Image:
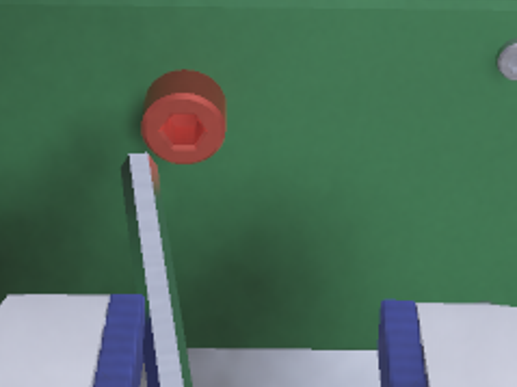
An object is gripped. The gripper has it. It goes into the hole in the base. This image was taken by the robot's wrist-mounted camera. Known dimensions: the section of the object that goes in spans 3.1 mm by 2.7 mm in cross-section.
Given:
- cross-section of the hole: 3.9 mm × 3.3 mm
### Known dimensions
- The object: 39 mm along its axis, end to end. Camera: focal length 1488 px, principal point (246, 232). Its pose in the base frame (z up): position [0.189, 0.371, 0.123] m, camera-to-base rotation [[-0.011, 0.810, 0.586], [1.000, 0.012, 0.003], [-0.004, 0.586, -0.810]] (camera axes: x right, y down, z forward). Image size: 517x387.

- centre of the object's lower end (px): (138, 165)
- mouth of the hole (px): (183, 131)
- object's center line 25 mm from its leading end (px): (165, 353)
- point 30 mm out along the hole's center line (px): (168, 342)
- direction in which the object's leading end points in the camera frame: [-0.13, -0.56, 0.82]
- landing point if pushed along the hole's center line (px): (147, 90)
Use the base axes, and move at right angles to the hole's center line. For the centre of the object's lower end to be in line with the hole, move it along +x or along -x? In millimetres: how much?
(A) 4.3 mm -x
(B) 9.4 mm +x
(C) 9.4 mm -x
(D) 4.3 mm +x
D
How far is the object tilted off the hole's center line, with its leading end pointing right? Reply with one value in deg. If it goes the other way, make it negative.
-7.7
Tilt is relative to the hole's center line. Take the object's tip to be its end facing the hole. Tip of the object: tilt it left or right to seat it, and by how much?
Right by 7.7°
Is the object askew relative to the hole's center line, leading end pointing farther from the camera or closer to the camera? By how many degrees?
farther, 2.2°
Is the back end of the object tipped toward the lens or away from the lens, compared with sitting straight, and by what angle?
Toward the lens, 2.2°
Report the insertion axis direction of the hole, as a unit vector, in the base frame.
[0.00, 0.00, -1.00]
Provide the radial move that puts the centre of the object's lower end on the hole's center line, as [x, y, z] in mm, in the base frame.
[4.3, 3.2, 0.0]
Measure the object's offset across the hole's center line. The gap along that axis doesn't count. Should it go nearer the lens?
No
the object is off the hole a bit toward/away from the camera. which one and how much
toward, 3.9 mm
